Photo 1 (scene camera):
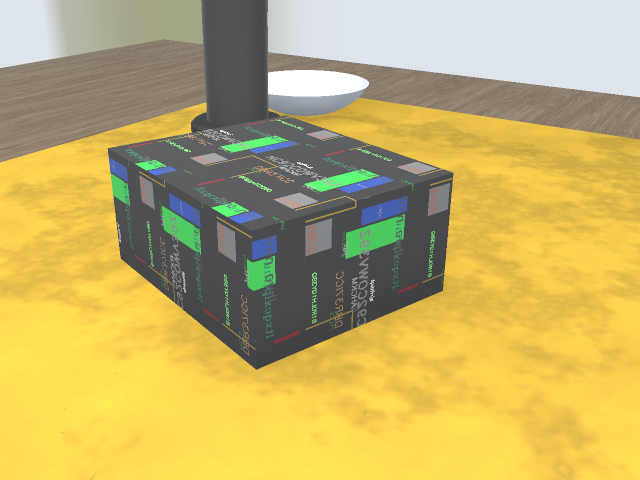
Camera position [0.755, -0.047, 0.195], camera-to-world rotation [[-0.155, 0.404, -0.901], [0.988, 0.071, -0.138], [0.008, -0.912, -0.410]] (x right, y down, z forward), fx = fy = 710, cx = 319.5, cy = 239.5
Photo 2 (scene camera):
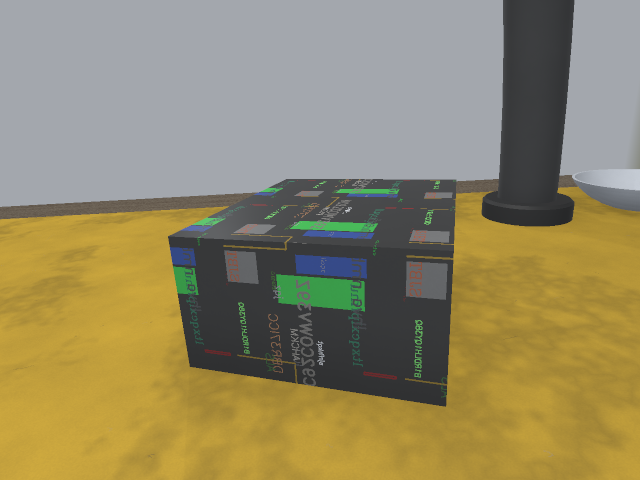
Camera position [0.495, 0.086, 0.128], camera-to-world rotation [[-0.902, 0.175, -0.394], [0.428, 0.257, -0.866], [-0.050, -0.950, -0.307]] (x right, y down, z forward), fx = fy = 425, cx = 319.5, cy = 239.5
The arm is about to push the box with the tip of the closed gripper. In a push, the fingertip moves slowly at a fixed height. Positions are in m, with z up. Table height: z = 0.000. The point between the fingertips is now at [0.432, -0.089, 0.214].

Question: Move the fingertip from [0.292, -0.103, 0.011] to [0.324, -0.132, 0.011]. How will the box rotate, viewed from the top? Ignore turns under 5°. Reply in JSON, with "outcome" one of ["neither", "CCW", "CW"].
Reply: {"outcome": "CCW"}
